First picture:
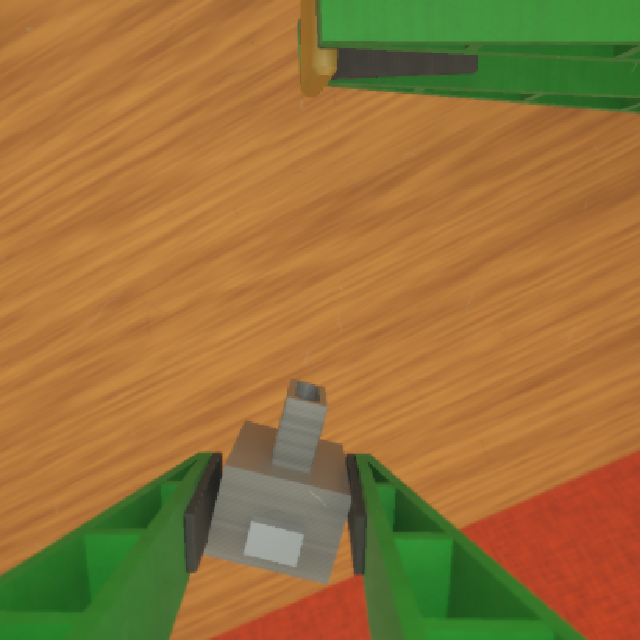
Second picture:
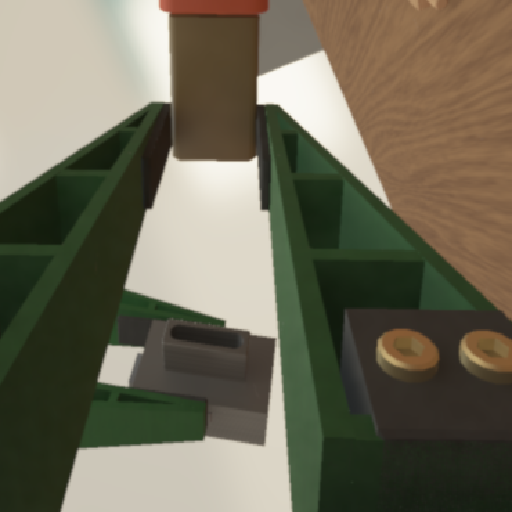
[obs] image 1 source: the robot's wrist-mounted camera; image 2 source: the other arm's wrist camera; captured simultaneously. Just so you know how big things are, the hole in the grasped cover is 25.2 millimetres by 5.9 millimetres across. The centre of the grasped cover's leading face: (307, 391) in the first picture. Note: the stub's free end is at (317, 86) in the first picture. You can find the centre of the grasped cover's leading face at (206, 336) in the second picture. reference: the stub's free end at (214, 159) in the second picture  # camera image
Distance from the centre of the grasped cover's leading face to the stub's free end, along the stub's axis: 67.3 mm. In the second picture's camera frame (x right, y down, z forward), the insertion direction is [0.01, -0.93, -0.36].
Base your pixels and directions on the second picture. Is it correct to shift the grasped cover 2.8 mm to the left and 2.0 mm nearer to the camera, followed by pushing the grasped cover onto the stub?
Not yet. That move goes the wrong way. Swing the grasped cover's back end 13.9° nearer to the camera, pivoting on its leading end. Twist it 7.9° clockwise, as seen from its back end. Shift the grasped cover 2.8 mm to the right and 2.0 mm nearer to the camera. Then guide it straight on.
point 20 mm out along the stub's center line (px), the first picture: (316, 184)
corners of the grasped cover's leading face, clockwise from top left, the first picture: (290, 378), (325, 386), (328, 407), (286, 396)
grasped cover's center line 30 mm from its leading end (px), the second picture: (206, 385)
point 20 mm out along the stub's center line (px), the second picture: (214, 218)
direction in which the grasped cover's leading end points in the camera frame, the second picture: [0.02, -0.82, -0.58]
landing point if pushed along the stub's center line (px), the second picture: (204, 156)
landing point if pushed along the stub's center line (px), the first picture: (310, 83)

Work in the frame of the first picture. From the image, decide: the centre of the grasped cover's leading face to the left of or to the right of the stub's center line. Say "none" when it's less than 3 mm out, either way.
none
